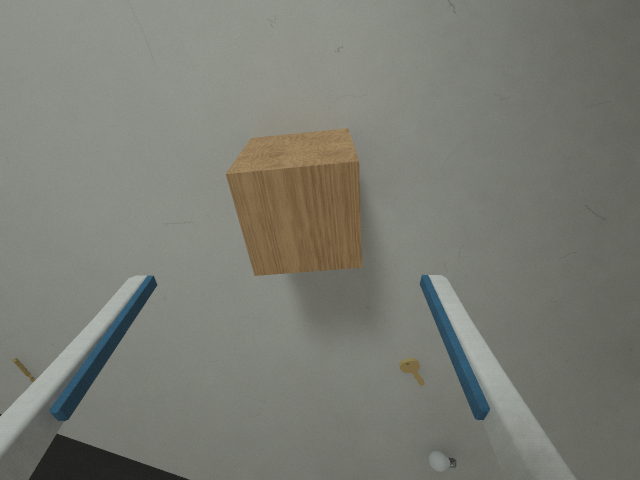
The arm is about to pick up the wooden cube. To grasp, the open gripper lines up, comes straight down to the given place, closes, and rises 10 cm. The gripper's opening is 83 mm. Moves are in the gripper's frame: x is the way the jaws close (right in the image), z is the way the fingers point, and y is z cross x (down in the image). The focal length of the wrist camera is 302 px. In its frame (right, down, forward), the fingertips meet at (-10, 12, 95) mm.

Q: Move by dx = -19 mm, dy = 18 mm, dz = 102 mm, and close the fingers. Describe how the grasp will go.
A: A finger hits the wooden cube on the way in.
